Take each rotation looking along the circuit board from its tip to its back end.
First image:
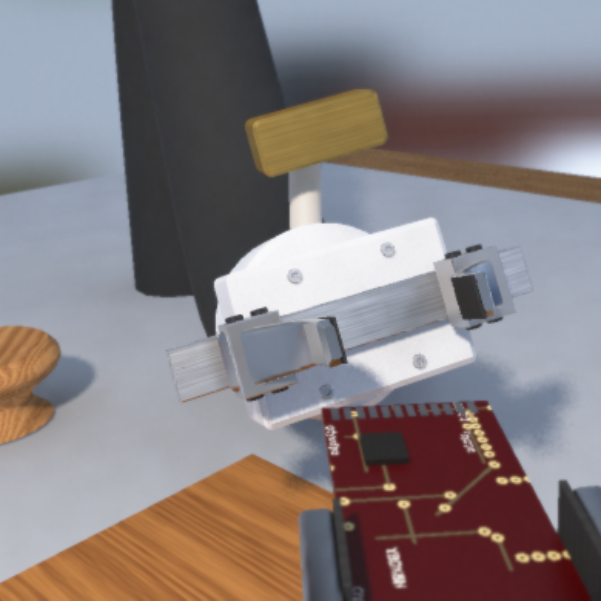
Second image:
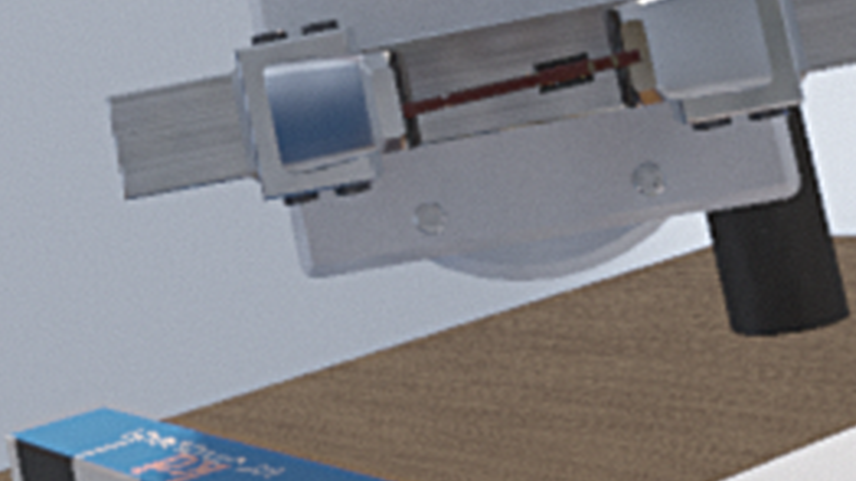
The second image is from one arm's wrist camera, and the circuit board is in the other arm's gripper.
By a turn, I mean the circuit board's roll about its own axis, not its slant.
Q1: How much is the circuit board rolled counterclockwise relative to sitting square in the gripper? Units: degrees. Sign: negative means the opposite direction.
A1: 3
